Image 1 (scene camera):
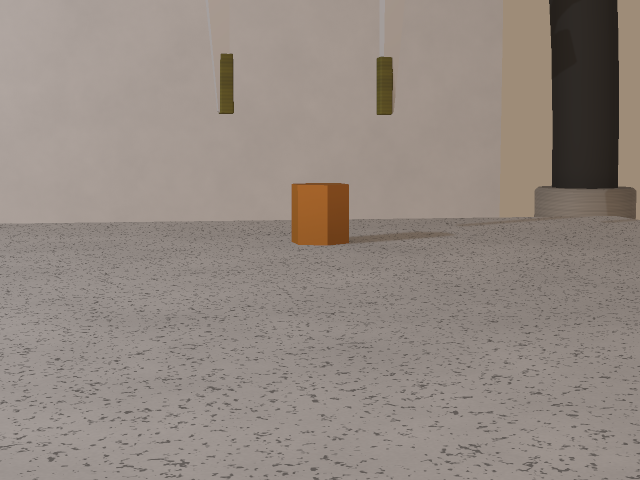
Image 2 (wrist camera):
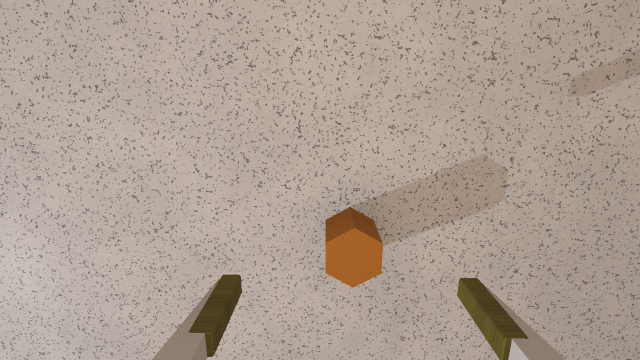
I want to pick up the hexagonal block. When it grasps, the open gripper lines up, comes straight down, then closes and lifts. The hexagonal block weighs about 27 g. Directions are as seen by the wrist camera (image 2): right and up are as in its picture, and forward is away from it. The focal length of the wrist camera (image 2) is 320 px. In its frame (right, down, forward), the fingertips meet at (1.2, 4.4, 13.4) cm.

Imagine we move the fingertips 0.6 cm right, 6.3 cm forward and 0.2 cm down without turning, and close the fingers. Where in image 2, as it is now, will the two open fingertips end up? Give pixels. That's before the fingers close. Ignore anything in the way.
(277, 254) and (424, 255)

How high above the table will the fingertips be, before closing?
1.7 cm

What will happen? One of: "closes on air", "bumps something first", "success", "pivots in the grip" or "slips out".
success
